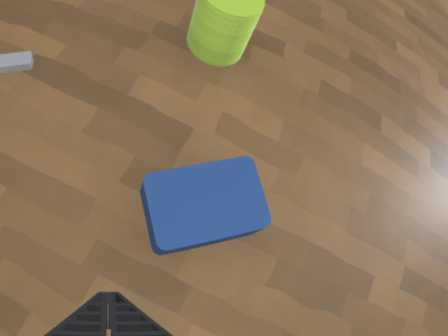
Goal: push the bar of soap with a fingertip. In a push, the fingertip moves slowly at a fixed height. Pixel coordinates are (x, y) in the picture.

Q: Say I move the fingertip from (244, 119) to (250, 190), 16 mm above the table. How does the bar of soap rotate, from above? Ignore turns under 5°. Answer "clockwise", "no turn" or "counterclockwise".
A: clockwise
